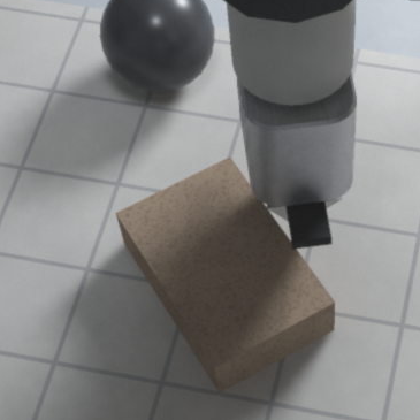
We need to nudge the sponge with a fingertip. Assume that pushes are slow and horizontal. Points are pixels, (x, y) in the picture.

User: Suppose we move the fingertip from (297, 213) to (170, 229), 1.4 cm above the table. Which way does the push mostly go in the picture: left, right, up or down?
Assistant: left

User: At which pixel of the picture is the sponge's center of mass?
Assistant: (224, 271)

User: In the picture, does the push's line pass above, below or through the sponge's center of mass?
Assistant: Above it

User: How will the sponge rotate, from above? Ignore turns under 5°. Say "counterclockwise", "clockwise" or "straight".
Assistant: counterclockwise
